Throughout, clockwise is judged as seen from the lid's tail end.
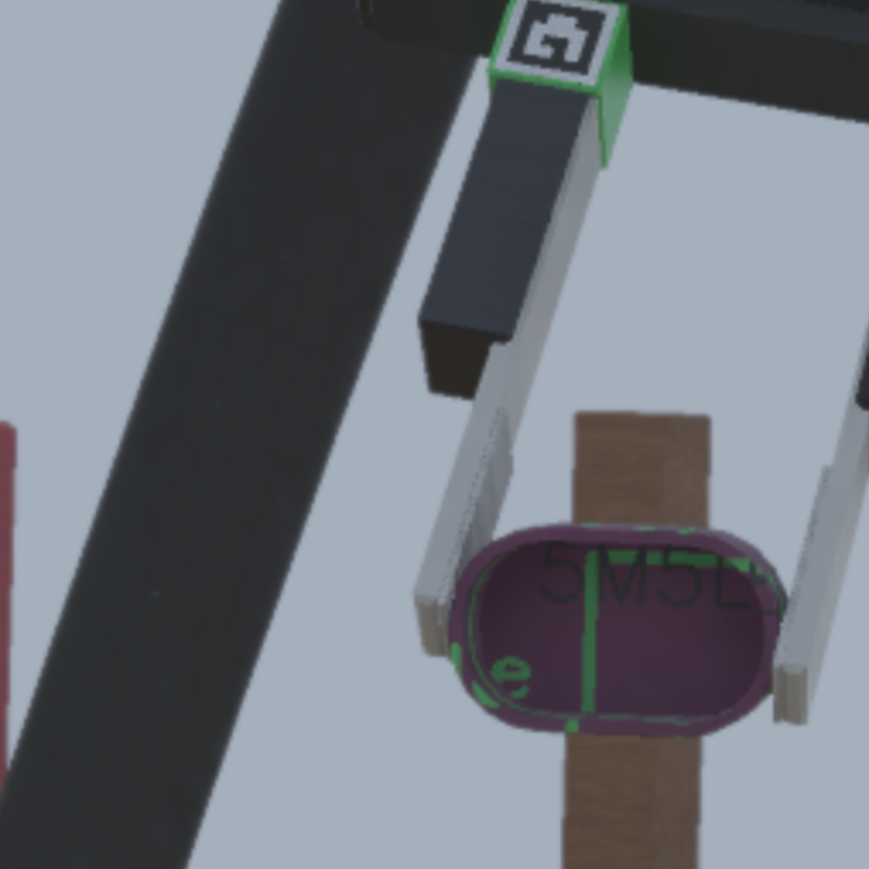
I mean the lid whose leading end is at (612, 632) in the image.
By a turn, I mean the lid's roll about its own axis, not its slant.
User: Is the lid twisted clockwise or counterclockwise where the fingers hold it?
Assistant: clockwise
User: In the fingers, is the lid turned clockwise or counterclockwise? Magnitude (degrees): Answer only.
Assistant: 8.5° clockwise
